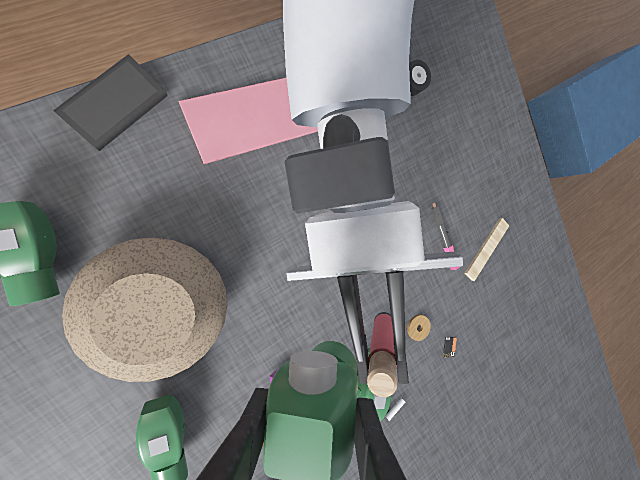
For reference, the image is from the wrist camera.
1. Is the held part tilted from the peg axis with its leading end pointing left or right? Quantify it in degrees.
left, 1°

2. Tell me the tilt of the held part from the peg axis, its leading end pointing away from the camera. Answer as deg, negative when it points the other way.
6

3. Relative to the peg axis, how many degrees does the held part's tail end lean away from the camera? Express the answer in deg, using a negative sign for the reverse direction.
-6

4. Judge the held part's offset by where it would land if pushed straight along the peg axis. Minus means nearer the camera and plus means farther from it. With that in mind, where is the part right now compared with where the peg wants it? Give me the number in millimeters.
-11.5 mm
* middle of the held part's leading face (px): [331, 366]
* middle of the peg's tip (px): [381, 384]
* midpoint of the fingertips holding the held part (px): [312, 413]
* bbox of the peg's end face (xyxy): [370, 372, 393, 395]
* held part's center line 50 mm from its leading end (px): [313, 410]
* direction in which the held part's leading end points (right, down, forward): [0.19, 0.05, 0.98]
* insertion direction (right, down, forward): [0.22, -0.04, 0.97]
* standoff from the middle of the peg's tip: 18.7 mm
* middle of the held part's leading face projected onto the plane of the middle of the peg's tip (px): [337, 353]
